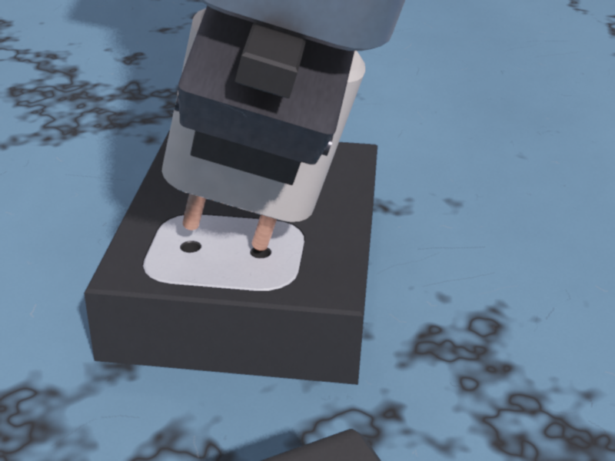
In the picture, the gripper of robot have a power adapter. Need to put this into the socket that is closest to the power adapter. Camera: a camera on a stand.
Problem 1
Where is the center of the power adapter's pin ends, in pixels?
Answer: (224, 235)

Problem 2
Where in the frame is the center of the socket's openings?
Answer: (225, 249)

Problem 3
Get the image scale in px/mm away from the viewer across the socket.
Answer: 2.1

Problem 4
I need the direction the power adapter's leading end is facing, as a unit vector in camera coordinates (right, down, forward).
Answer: [-0.27, 0.71, 0.65]

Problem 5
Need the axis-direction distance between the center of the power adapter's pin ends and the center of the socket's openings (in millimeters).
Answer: 4.5 mm

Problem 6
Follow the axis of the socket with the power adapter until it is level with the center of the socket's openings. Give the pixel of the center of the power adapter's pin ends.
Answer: (225, 249)

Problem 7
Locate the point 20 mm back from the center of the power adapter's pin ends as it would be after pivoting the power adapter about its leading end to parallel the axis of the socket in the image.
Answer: (222, 170)

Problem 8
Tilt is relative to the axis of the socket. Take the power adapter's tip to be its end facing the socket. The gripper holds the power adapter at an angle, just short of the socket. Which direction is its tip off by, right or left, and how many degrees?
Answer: Left, 13 degrees

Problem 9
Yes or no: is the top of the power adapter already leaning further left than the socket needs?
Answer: no

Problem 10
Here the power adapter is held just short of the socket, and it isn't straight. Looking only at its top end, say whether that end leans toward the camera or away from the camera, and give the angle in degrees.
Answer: Toward the camera, 11°

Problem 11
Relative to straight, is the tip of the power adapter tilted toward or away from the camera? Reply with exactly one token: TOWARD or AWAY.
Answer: AWAY

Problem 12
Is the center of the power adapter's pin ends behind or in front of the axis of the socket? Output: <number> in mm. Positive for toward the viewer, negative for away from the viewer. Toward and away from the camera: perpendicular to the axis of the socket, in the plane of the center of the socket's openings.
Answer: 0.0

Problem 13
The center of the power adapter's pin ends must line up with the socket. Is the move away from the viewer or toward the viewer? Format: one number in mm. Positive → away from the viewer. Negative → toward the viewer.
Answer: 0.0

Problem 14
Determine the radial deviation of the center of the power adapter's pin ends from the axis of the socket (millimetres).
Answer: 0.0 mm
